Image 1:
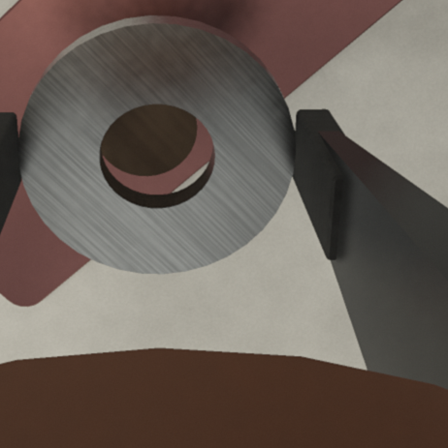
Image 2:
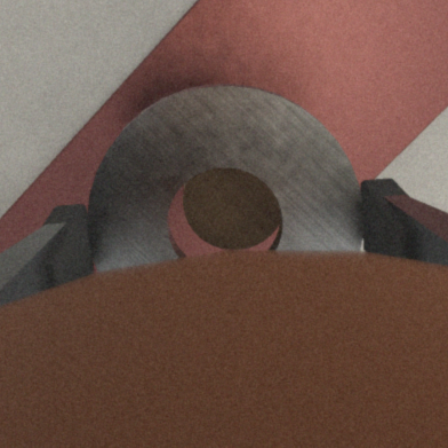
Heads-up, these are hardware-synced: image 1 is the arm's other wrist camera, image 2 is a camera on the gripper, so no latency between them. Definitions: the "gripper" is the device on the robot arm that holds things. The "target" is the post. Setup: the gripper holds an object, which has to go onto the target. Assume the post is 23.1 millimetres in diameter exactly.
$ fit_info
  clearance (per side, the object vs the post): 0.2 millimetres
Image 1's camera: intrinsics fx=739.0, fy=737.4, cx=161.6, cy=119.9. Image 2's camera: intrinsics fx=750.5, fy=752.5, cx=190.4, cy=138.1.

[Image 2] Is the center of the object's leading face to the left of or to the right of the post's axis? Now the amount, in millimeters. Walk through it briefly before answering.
Leading end at (224, 216), post at (234, 201)
Gap along the axis ≈ 9.9 mm
Pushed straight on, it lands at (223, 202)
Its miss has a component of 11.3 px to the left
Scale that way ≈ 4.48 px/mm
Offset = 11.3 / 4.48 = 2.5 mm
So: 2.5 mm left

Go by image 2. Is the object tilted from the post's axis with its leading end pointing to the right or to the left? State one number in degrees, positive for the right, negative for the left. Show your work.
Leading end at (224, 216)
10 mm back along its center line: (225, 230)
If it were straight, that would be at (225, 232)
The difference has a component of 0.0 px to the right
At about 5.07 px/mm, that's 0.0 / 5.07 = 0.0 mm
Its rear end leans asin(0.0 / 10) = 0° that way
So: 0

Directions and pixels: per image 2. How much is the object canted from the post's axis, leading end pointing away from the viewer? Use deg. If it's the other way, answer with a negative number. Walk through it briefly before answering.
Leading end at (224, 216)
10 mm back along its center line: (225, 230)
If it were straight, that would be at (225, 232)
The difference has a component of 2.4 px toward the viewer
At about 4.83 px/mm, that's 2.4 / 4.83 = 0.5 mm
Its rear end leans asin(0.5 / 10) = 3° that way, so its leading end points away from the viewer
So: 3

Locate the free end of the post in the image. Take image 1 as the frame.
(145, 129)

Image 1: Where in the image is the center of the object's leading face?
(157, 145)

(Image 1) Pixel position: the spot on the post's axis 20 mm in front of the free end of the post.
(144, 164)

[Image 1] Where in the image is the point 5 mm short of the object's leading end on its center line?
(157, 155)

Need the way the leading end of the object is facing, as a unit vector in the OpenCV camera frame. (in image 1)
[-0.01, -0.39, 0.92]

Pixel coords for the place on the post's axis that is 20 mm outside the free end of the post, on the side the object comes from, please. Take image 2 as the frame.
(238, 231)

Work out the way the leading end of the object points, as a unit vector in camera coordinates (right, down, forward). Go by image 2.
[0.02, -0.16, 0.99]

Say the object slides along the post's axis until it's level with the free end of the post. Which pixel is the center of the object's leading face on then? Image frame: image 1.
(156, 128)

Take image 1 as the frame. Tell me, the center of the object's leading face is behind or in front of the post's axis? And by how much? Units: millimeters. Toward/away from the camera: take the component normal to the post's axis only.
0.1 mm in front
